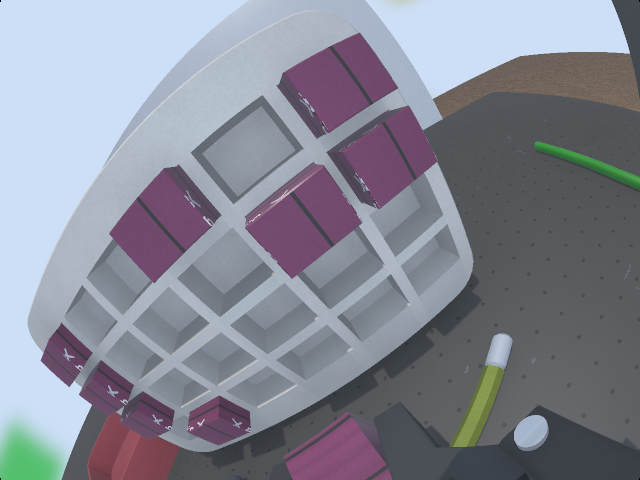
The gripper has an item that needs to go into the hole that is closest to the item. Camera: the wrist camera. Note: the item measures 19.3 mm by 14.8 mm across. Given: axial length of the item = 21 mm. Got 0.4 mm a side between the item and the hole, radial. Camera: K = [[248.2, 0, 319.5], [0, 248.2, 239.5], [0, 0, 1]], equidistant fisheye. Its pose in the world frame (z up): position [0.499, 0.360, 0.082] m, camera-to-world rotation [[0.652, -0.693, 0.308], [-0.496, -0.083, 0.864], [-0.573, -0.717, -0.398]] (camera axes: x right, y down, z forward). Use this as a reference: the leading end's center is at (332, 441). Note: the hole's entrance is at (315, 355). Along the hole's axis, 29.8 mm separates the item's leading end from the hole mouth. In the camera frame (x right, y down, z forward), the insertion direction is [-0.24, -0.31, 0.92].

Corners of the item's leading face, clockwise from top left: (282, 456), (347, 410), (375, 424), (319, 464)
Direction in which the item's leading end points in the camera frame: [-0.38, -0.20, 0.90]
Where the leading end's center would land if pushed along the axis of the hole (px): (306, 360)
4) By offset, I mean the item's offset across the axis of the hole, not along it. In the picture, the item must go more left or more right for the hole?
More right
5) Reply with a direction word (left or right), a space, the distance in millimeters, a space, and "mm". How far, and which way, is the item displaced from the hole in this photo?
left 3.5 mm
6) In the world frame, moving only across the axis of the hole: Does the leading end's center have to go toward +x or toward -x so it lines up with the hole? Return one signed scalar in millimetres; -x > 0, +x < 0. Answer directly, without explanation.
-3.5
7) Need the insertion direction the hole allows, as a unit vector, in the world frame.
[0.34, 0.94, 0.00]
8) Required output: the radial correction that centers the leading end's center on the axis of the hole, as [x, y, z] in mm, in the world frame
[3.5, -1.3, -0.3]
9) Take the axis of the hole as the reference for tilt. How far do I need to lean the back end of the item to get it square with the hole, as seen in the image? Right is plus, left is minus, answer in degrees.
-9°
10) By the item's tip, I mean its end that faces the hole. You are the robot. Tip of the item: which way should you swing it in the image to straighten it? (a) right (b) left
a
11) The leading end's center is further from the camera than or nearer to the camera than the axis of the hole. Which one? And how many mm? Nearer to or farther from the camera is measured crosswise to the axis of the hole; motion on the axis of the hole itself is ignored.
1.4 mm further
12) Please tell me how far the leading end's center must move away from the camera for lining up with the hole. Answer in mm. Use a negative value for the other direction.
-1.4
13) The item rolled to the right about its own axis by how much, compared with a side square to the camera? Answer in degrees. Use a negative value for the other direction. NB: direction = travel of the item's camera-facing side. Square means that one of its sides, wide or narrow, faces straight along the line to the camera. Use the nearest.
-22
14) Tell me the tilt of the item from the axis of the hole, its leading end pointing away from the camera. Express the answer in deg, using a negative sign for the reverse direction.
4
